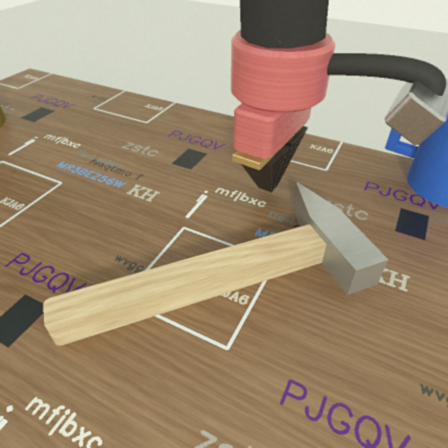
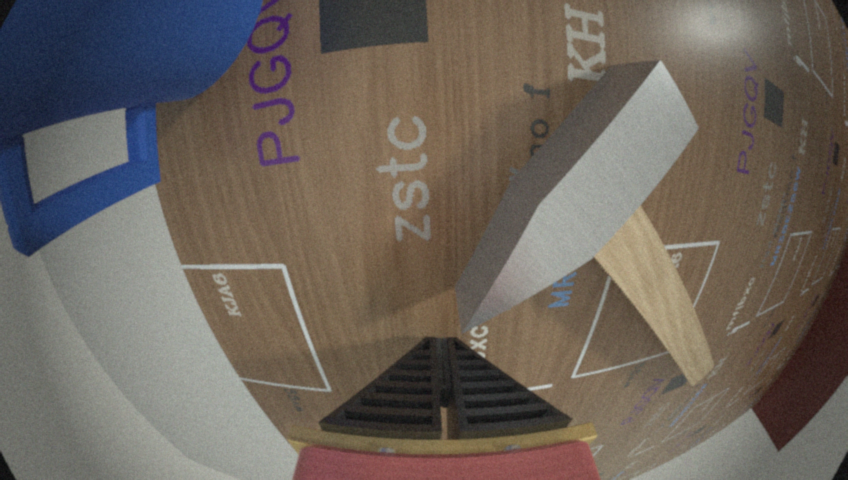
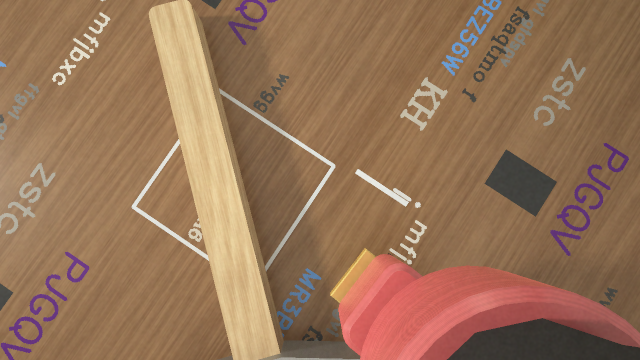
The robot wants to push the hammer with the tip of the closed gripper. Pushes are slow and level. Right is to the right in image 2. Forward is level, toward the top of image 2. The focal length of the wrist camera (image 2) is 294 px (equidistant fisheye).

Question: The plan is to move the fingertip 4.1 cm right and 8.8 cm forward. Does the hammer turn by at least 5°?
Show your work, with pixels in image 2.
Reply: The push goes from (440, 347) to (575, 129).
In image 2, it goes mostly up.
The center of mass is at (603, 203). Projected to the push's height, it's at (595, 198).
The push's line passes left of the center of mass.
Pushing up, left of the center of mass, turns it clockwise.
Answer: Yes

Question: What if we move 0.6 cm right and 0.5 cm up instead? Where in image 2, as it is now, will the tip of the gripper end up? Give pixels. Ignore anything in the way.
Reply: (456, 355)

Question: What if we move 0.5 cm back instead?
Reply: (439, 355)

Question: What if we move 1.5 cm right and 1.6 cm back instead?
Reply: (472, 370)
